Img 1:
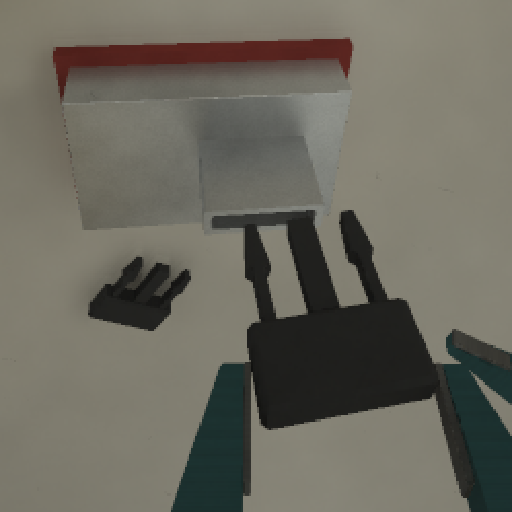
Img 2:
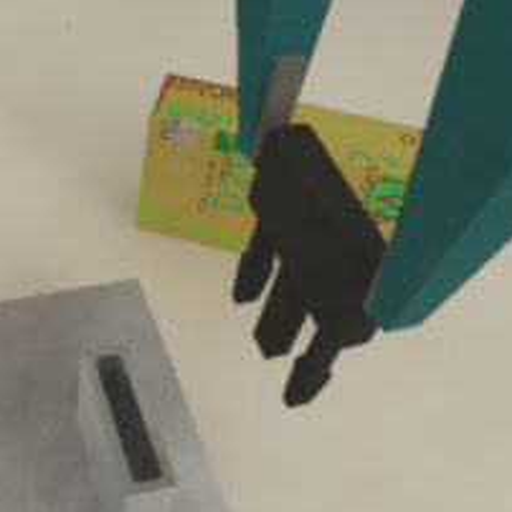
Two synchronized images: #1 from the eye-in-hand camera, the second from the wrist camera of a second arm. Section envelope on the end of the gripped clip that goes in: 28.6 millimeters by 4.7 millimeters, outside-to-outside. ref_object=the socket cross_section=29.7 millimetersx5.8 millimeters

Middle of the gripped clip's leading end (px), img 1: (298, 223)
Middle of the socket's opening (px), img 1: (263, 219)
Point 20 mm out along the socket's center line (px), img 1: (274, 284)
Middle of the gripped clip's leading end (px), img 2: (269, 345)
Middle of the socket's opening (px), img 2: (126, 415)
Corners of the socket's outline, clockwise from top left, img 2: (93, 358), (120, 353), (163, 477), (134, 484)
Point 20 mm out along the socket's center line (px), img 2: (136, 356)
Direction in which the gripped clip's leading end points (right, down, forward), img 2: [-0.07, 0.56, 0.82]
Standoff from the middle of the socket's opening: 20.8 mm
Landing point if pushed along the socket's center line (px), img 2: (247, 406)
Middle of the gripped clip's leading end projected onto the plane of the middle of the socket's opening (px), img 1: (283, 157)
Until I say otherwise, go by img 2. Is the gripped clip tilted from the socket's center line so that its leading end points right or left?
Left
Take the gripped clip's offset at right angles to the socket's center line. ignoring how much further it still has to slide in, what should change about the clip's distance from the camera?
make it closer
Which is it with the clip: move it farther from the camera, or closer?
Move it closer to the camera, 9.5 mm.
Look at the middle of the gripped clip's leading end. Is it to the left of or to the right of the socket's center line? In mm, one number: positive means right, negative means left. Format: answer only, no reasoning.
22.6
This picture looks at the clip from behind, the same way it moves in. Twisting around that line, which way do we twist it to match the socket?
Clockwise.
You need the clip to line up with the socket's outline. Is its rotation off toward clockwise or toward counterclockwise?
It's off toward counterclockwise.
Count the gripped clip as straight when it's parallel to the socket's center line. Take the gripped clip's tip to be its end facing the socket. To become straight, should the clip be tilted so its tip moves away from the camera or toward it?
It should be tilted so its tip moves toward the camera.
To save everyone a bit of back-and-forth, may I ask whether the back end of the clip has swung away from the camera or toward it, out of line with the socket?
Toward
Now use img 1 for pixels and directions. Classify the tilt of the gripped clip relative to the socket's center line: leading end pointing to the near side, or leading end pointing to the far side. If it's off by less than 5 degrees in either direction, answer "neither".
neither
